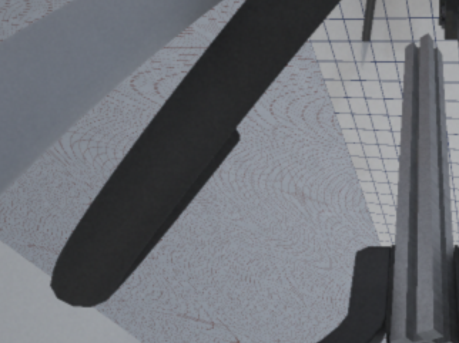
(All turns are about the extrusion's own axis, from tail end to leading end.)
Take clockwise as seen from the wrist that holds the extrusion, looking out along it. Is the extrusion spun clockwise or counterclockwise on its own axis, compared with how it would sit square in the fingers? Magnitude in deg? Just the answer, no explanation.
32 degrees counterclockwise
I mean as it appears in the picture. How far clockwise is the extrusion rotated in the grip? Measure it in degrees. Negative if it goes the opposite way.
-32
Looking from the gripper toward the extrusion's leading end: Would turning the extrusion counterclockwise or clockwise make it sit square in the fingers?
Clockwise
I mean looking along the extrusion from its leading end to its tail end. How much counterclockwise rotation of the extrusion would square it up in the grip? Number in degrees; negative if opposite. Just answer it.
+32
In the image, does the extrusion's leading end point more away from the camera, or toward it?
Away
